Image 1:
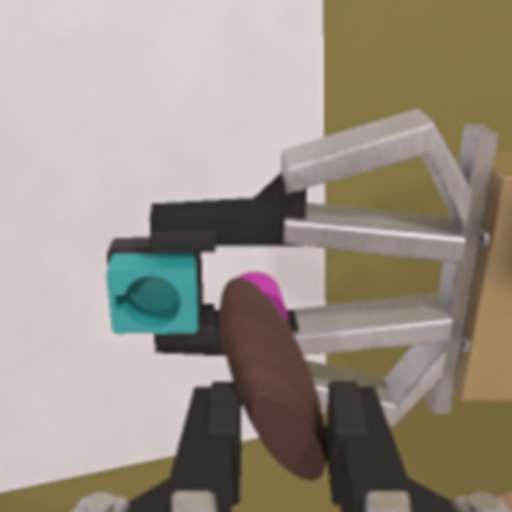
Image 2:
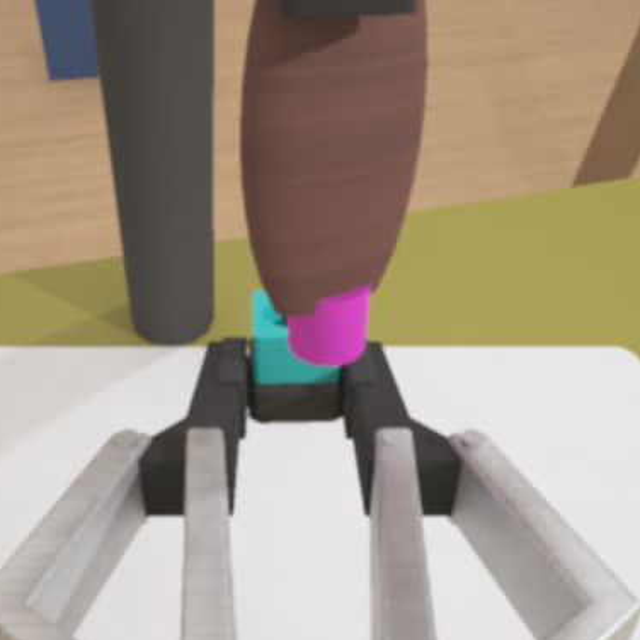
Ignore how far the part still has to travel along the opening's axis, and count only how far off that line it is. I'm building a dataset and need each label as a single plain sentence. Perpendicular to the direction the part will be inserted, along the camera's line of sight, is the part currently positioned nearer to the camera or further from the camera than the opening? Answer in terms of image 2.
It is positioned nearer to the camera.
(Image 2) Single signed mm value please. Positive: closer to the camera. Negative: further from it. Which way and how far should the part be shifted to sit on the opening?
-27.8
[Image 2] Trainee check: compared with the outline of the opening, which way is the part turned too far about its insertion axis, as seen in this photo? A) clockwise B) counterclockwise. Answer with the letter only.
B
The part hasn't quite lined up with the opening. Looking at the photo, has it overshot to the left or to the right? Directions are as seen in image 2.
It has overshot to the right.
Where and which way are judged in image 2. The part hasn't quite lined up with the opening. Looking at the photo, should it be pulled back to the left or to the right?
It should be pulled back to the left.
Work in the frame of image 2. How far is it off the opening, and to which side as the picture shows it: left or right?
6.9 mm to the right
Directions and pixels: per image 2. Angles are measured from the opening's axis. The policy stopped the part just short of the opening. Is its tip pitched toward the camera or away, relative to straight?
Its tip is pitched away from the camera.
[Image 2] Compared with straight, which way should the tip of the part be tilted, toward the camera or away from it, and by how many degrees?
Toward the camera, 4°
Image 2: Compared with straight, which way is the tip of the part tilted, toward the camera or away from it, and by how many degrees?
Away from the camera, 4°
